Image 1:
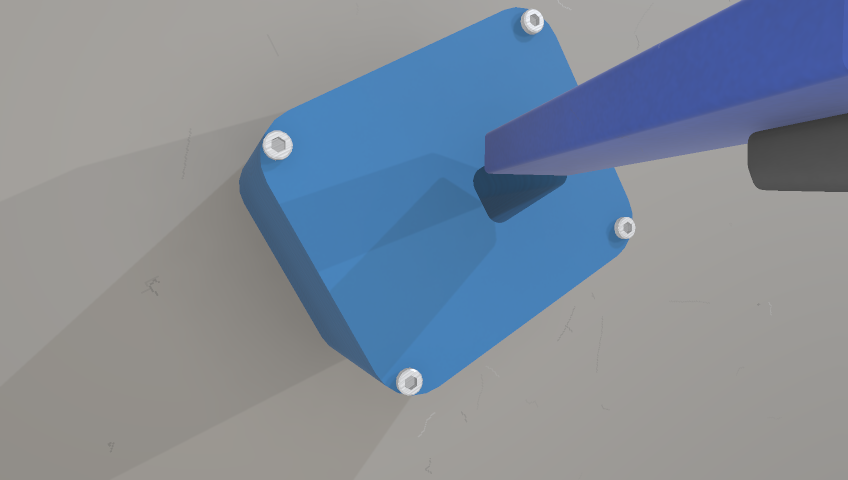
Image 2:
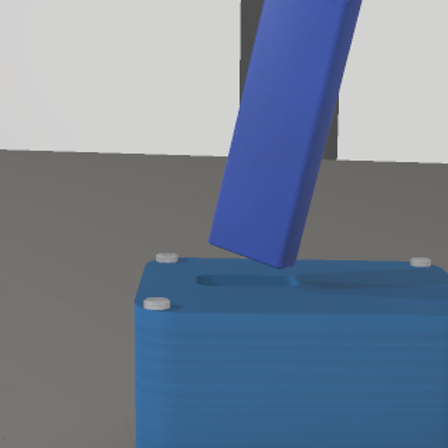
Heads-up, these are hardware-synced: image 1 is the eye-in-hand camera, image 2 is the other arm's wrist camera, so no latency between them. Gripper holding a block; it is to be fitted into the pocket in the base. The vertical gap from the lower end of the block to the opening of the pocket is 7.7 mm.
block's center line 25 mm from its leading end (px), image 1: [578, 138]
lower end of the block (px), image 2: [251, 254]
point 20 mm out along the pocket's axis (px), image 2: [248, 202]
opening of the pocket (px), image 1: [522, 177]
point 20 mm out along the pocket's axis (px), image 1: [574, 165]

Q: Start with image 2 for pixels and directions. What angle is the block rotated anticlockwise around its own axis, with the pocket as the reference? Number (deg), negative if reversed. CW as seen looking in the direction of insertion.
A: -29

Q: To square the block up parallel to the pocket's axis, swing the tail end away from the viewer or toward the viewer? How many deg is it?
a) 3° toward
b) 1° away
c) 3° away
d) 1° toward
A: c

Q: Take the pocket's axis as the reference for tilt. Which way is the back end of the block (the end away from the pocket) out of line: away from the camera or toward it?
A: Toward it
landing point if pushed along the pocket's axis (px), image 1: [510, 159]
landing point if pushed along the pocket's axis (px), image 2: [250, 284]
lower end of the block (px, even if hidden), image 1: [528, 154]
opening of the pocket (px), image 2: [247, 280]

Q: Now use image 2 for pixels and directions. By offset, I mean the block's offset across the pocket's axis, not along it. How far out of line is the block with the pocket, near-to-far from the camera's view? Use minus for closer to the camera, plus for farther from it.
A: -5.2 mm

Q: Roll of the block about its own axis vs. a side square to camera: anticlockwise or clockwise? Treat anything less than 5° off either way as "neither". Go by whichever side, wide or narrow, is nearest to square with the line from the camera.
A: clockwise
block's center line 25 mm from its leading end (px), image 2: [274, 158]
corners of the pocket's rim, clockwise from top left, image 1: [468, 175], [548, 128], [571, 179], [494, 228]

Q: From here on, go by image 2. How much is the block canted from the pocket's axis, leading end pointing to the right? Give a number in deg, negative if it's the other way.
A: -12

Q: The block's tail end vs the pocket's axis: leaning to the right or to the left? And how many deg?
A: 12° right

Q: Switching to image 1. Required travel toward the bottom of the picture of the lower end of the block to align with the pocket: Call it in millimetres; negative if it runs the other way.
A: 4.9

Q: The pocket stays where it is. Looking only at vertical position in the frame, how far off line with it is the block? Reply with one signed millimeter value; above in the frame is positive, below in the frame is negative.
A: +4.9 mm

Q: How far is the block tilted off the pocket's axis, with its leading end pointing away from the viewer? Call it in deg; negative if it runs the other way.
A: 13
